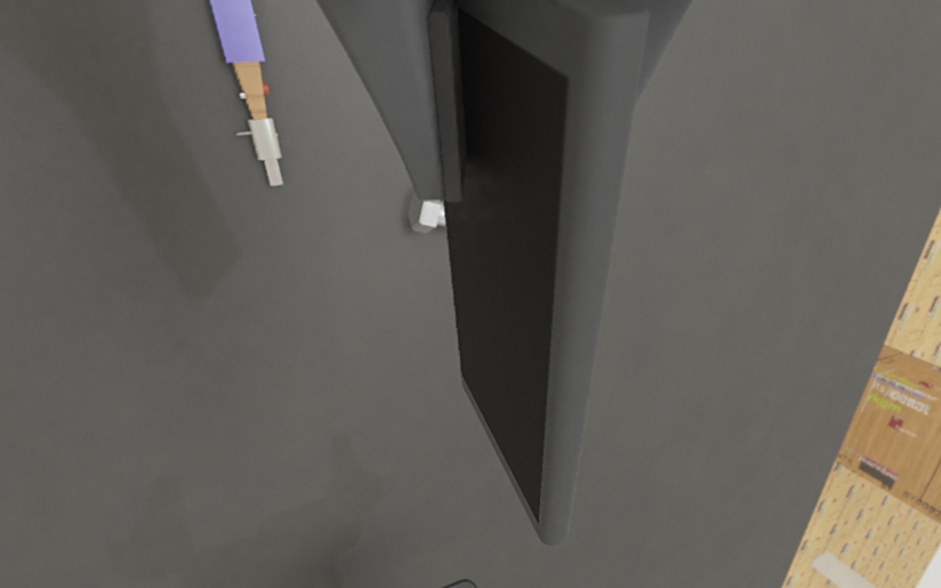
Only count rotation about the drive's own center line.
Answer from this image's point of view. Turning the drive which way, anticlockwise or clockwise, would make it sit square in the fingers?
clockwise
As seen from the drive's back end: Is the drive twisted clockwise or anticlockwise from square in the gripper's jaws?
anticlockwise
